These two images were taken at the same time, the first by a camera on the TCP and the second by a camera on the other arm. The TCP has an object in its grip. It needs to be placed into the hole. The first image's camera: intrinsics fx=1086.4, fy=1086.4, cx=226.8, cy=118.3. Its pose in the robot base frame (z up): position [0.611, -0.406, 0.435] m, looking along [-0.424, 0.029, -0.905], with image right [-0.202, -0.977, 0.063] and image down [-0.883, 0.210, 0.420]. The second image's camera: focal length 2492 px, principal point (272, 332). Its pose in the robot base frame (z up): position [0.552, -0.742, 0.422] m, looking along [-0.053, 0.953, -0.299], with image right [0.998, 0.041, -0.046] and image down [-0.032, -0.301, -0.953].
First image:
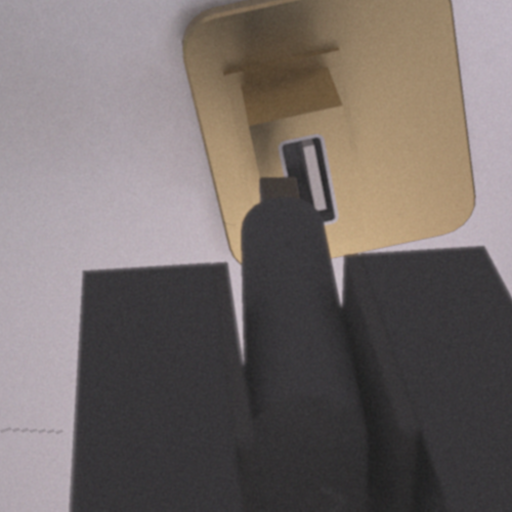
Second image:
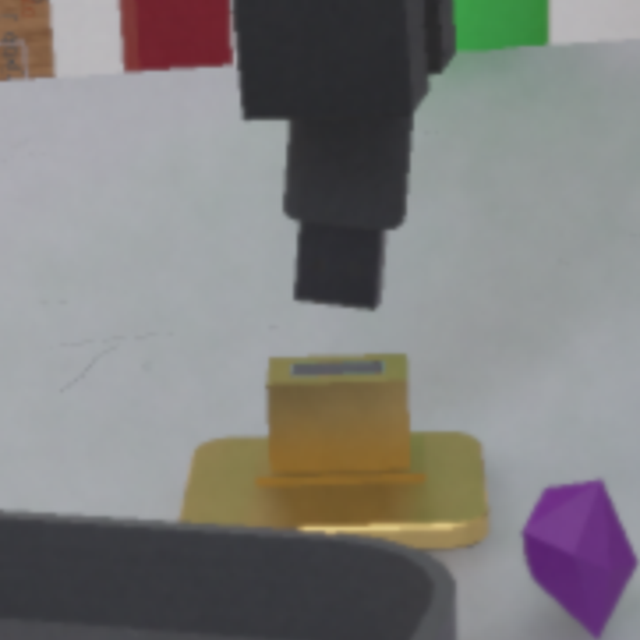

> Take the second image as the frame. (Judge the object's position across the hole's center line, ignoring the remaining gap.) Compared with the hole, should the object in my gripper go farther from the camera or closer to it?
It should go closer to the camera.

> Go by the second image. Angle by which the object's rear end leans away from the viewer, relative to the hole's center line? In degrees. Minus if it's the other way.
2

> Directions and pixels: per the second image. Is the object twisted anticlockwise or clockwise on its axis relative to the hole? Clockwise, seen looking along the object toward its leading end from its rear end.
clockwise

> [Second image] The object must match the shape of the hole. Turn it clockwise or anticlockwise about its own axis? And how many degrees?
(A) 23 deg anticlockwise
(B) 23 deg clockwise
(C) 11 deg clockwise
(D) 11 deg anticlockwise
D
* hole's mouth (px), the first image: (309, 182)
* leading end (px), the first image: (277, 221)
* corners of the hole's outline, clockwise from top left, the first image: (280, 144), (320, 136), (336, 219), (298, 227)
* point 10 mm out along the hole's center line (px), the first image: (319, 221)
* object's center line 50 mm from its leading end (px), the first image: (306, 484)
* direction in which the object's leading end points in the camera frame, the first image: [0.00, -0.33, 0.94]
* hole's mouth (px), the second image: (337, 368)
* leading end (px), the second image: (337, 302)
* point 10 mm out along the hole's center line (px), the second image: (334, 300)
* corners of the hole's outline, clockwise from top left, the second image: (293, 364), (382, 361), (382, 373), (292, 375)
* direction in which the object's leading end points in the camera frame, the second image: [-0.07, 0.96, 0.26]
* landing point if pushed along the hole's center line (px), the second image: (339, 357)
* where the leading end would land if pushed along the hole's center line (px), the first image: (271, 189)

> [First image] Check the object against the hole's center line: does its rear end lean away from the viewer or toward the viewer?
toward
